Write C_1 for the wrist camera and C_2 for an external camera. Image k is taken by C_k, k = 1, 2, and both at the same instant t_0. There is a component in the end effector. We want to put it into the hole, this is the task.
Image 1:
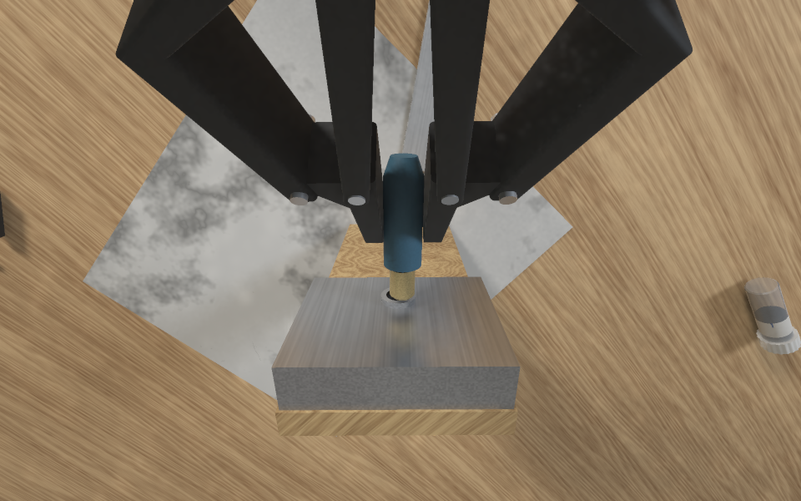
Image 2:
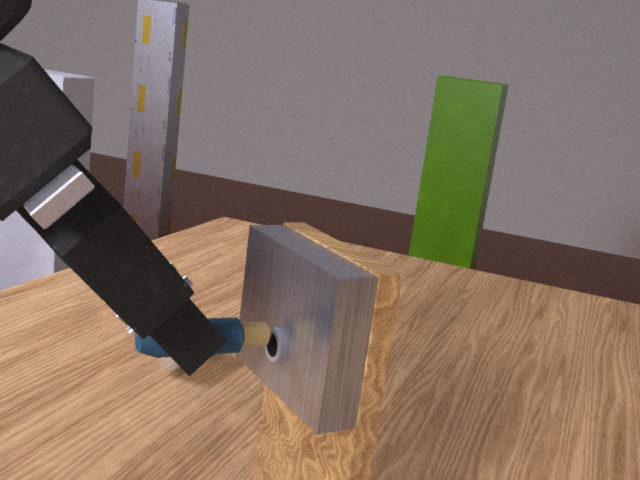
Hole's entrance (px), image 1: (398,294)
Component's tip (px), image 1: (402,296)
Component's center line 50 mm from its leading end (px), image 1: (403,166)
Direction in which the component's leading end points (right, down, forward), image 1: [-0.01, 0.91, 0.41]
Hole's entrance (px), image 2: (272,344)
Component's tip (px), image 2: (267,333)
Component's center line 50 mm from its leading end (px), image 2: (148,339)
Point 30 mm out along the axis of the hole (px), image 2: (203,350)
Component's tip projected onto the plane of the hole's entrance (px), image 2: (271,333)
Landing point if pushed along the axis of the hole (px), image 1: (402,300)
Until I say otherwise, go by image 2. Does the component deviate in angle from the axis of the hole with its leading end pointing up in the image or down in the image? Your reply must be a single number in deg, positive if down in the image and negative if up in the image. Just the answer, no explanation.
1
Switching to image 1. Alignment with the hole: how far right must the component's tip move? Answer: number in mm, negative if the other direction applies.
-1.4
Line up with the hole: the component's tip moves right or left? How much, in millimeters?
Left, 1.4 mm
